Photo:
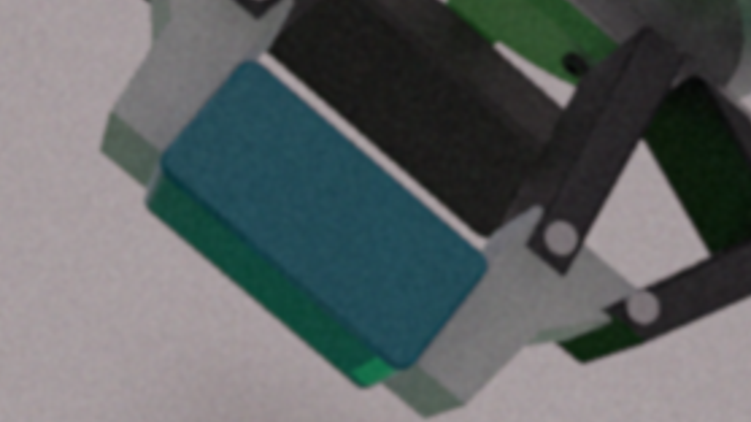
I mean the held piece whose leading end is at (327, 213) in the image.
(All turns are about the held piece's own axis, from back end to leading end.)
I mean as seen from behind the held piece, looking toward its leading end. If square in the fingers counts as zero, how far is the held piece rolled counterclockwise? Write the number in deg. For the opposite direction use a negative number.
+1
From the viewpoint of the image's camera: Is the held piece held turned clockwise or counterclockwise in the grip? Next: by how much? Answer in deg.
clockwise, 1 degree
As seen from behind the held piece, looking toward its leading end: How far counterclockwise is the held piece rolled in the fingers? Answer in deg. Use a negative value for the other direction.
+1
